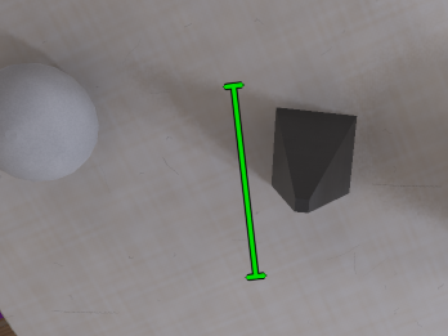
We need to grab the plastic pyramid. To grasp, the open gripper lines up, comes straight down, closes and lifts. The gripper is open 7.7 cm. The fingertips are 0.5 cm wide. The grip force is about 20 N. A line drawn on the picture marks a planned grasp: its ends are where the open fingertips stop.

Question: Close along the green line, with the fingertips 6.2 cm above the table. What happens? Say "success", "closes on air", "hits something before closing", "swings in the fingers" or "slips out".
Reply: closes on air
